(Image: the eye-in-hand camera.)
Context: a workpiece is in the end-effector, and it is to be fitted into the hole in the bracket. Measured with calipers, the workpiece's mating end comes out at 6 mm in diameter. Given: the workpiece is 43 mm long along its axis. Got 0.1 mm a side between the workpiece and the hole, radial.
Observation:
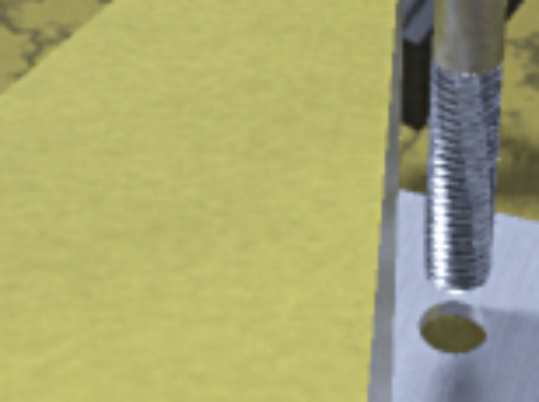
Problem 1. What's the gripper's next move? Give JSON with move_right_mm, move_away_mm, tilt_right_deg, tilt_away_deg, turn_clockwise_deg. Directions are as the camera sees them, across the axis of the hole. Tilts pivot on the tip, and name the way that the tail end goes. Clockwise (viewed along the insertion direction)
{"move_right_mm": 0.0, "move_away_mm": 0.0, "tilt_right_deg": 0, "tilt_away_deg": 0, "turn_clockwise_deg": 0}
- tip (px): [456, 270]
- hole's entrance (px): [453, 327]
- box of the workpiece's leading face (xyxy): [423, 247, 490, 294]
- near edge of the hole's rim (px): [452, 353]
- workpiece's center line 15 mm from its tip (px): [464, 129]
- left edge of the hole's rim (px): [418, 324]
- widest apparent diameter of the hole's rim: 70 px
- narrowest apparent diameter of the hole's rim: 52 px
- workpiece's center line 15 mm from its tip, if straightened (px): [463, 129]
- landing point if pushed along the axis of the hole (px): [454, 327]
